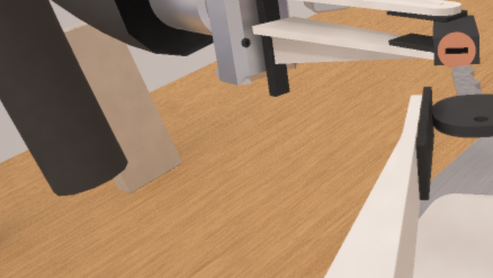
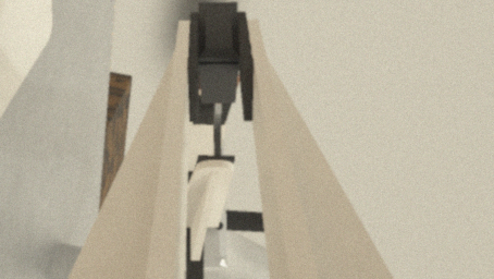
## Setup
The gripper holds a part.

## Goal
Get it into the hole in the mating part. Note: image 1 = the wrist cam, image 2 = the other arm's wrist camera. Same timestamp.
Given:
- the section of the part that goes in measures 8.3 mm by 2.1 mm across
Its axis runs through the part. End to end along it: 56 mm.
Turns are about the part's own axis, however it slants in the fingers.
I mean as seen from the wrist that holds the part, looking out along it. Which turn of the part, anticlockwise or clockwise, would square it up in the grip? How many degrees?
0°
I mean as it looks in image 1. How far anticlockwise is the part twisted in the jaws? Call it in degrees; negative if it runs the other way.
0
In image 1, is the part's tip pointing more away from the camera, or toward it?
Away
